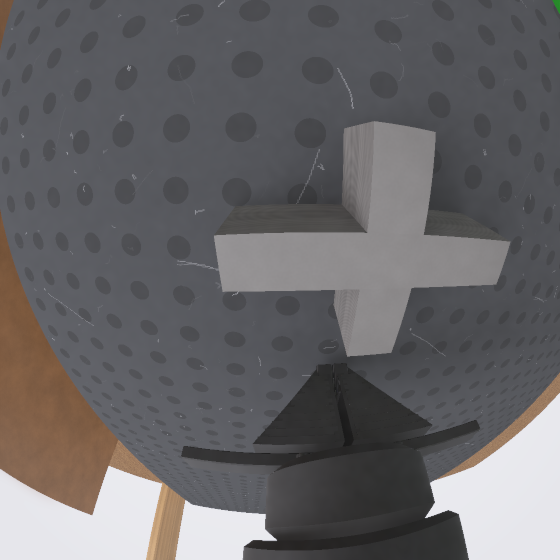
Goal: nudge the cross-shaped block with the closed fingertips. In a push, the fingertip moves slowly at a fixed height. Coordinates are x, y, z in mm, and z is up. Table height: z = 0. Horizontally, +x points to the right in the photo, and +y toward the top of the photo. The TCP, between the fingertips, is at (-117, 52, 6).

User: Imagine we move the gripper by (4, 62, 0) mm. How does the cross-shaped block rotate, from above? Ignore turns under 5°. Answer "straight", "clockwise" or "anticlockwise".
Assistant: straight

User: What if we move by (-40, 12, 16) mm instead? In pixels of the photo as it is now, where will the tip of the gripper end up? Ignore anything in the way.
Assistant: (248, 383)

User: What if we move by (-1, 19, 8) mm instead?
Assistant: (335, 359)

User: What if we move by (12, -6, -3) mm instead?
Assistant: (349, 374)

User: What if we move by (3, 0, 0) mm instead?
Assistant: (336, 371)

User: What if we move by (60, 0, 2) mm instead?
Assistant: (430, 366)
